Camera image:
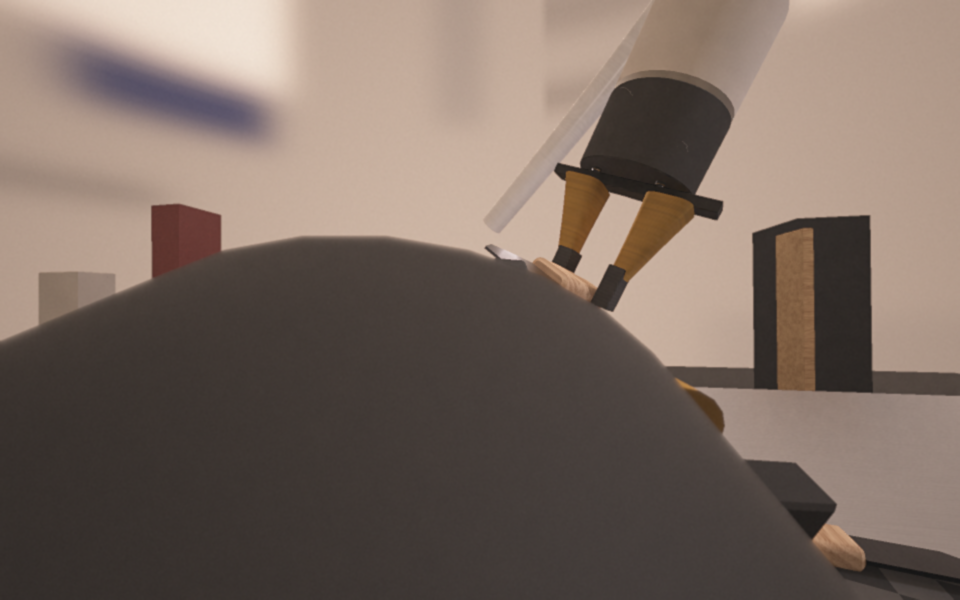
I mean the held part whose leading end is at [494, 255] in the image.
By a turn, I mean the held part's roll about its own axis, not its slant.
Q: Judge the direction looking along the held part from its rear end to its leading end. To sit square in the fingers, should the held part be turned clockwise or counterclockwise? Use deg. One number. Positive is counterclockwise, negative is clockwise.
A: -13
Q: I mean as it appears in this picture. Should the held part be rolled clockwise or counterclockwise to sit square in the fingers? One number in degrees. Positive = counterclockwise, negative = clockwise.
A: 13
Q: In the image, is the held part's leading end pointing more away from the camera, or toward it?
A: Toward
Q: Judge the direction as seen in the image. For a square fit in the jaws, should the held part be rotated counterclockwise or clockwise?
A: Counterclockwise
